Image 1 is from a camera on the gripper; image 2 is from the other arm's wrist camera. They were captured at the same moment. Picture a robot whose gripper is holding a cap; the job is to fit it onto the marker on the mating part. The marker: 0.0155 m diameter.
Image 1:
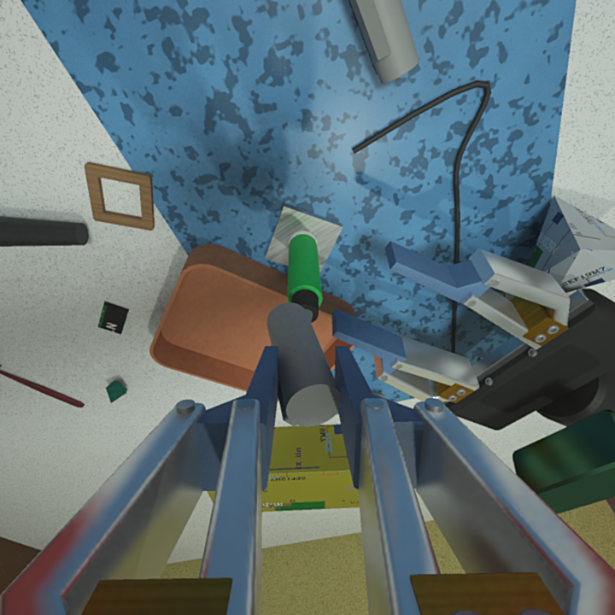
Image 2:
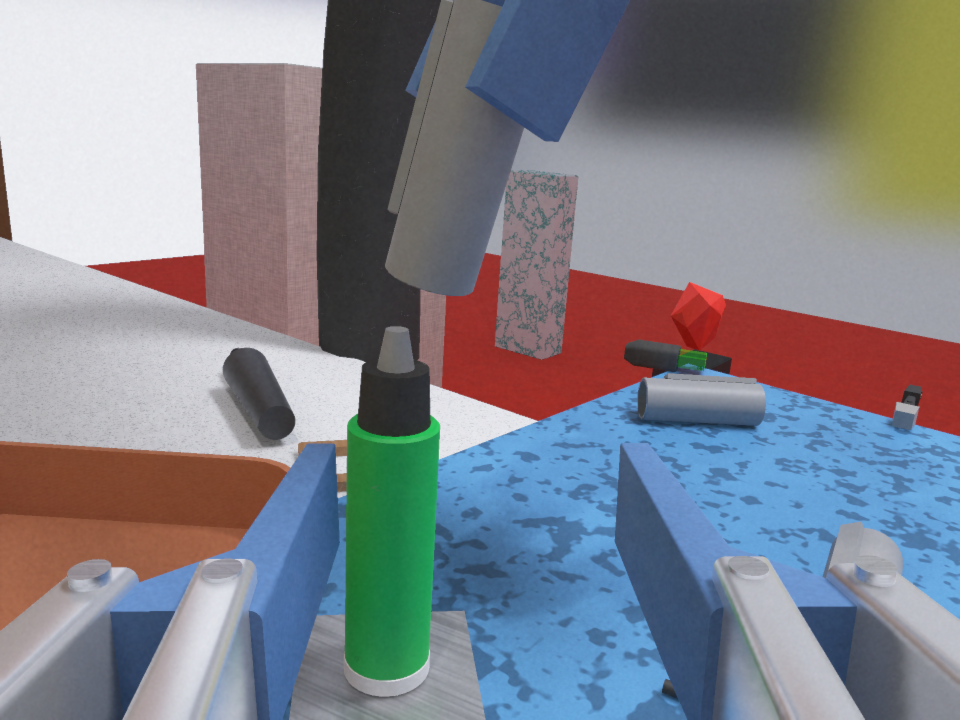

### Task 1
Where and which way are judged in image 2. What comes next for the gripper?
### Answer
Swing the cap's back end 13° to the left and 6° away from the viewer, pivoting on its leading end. Shift the cap 6.4 mm to the left and 12.9 mm toward the viewer. Then slide it straight on.
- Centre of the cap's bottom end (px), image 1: [287, 320]
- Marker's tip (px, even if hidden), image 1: [305, 325]
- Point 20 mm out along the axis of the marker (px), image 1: [306, 354]
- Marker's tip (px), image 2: [397, 329]
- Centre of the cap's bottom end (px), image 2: [429, 277]
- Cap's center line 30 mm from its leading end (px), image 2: [468, 141]
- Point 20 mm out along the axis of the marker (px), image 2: [400, 230]
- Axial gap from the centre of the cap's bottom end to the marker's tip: 8.3 mm
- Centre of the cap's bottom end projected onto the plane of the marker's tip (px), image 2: [427, 315]
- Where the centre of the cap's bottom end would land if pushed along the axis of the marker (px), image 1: [287, 308]
